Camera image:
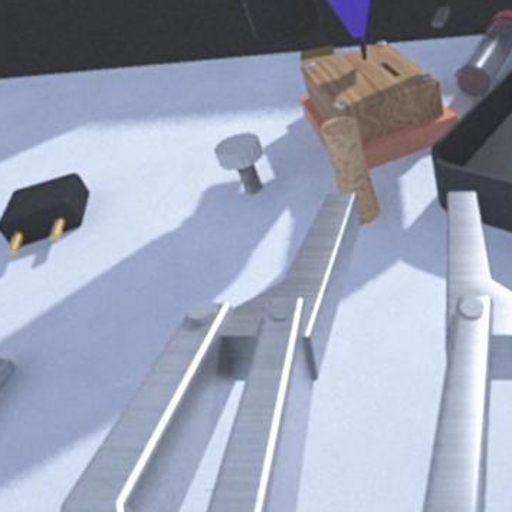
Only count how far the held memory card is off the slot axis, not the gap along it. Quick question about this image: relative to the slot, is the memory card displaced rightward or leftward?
It's displaced leftward.

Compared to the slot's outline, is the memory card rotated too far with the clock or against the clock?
with

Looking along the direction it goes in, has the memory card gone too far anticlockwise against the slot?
No

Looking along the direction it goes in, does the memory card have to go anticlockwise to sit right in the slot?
Yes

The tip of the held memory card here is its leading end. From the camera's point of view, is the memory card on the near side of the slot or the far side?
The far side.

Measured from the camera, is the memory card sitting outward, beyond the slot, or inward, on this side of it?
Outward

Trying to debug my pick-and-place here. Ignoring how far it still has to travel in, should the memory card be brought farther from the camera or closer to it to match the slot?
Closer
